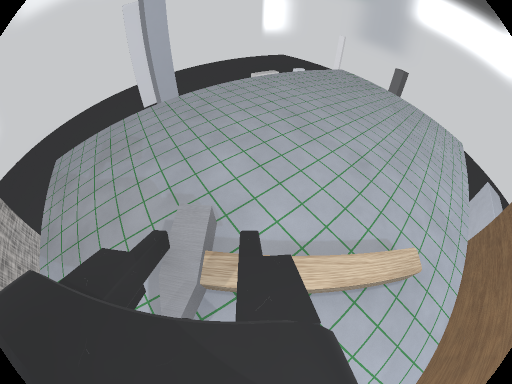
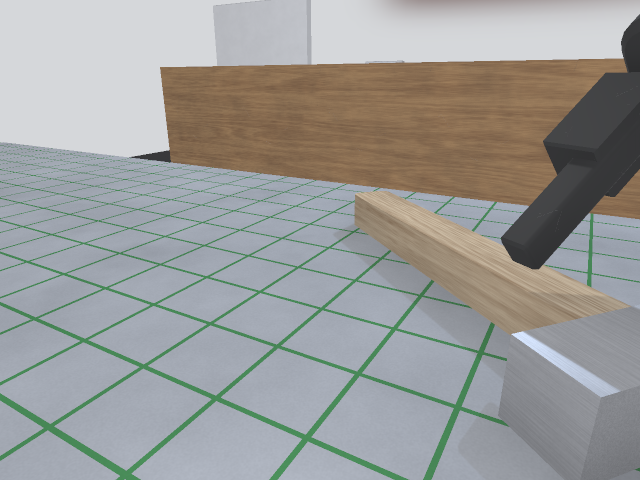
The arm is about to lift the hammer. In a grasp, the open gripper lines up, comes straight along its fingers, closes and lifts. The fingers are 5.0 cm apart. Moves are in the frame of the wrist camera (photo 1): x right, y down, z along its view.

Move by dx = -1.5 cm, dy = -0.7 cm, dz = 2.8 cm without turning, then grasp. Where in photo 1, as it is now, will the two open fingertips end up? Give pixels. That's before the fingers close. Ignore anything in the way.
(167, 221) and (224, 221)

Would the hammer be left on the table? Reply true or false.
false

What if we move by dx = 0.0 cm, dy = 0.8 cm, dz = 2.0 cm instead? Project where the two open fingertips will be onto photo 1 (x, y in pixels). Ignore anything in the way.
(181, 242) and (242, 242)
